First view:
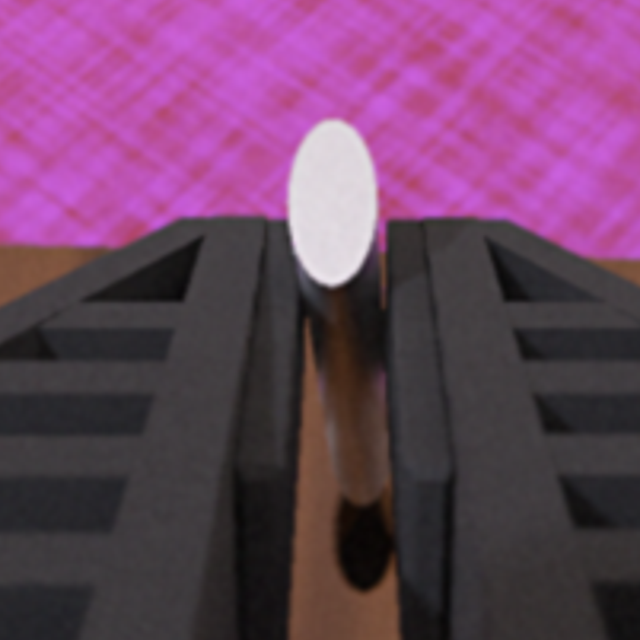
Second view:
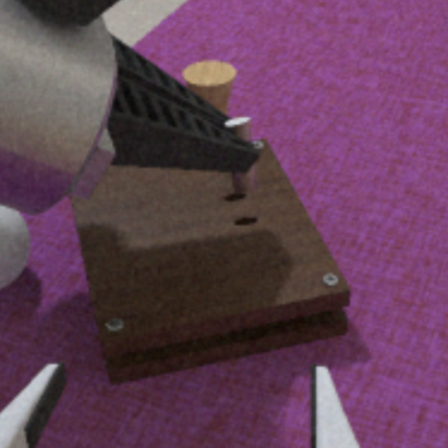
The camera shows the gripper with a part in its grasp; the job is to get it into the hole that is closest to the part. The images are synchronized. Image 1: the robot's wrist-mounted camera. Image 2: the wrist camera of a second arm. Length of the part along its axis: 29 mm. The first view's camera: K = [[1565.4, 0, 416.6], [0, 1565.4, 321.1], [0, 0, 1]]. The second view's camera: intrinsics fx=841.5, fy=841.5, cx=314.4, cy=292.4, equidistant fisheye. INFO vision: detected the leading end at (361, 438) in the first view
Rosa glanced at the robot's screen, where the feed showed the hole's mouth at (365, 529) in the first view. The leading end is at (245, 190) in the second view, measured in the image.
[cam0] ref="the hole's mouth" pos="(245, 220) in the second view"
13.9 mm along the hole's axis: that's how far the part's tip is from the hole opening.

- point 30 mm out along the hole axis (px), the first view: (360, 304)
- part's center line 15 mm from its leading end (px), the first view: (348, 334)
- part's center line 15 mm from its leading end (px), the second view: (241, 155)
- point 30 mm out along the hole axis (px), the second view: (245, 153)
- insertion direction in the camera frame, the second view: [-0.04, 0.73, 0.68]
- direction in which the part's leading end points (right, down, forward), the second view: [0.05, 0.73, 0.68]
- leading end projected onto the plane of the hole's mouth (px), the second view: (245, 220)
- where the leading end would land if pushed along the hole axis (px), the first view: (364, 528)

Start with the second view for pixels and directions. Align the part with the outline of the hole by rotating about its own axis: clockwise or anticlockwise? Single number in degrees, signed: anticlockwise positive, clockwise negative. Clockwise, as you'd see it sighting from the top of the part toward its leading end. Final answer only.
-2

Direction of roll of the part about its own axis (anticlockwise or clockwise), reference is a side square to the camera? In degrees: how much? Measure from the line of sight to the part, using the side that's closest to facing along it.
Hard to tell from this view: probably between 10 degrees clockwise and 28 degrees anticlockwise. A closer look or another angle would help.

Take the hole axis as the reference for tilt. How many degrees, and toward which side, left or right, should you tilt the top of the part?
5 degrees, right

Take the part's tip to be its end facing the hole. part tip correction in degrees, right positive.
-5
